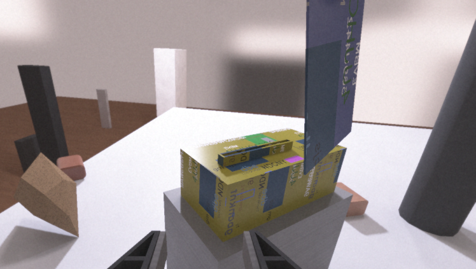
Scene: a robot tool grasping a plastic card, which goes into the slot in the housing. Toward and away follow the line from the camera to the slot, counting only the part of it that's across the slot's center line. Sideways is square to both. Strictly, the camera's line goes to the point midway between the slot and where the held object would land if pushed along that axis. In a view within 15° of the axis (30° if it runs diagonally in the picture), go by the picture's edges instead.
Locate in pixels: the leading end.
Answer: [330, 150]
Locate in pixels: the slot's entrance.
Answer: [258, 147]
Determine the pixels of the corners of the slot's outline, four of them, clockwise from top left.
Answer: [221, 154], [287, 139], [290, 140], [224, 156]
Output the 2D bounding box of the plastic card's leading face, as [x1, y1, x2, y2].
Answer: [305, 132, 350, 173]
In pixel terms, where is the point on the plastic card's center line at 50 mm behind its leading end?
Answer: [338, 34]
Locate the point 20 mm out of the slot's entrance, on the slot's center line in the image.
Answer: [262, 116]
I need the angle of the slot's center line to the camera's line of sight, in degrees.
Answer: 69 degrees
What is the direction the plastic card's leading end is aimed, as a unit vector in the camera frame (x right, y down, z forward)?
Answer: [0.15, 0.90, 0.40]
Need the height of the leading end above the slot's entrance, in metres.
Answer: 0.0131 m
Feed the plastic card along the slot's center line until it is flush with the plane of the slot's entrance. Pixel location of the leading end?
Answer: [324, 174]
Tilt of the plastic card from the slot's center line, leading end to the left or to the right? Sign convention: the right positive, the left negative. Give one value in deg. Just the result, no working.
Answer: 10
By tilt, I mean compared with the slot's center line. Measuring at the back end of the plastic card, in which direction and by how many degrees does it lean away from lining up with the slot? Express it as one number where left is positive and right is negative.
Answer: +10°
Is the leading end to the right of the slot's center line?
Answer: Yes
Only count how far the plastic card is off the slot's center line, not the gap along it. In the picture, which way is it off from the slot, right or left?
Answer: right
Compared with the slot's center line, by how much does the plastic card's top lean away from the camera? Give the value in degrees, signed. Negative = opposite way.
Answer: -4
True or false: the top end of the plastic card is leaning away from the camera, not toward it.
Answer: False
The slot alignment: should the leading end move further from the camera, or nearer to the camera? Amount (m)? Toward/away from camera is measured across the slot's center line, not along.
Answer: Further, 0.0226 m
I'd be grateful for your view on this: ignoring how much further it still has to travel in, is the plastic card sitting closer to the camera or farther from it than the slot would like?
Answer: closer
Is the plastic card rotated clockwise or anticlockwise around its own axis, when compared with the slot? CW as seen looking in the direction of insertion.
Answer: Anticlockwise
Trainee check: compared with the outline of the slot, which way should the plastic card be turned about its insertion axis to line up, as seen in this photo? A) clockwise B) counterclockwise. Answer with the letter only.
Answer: A
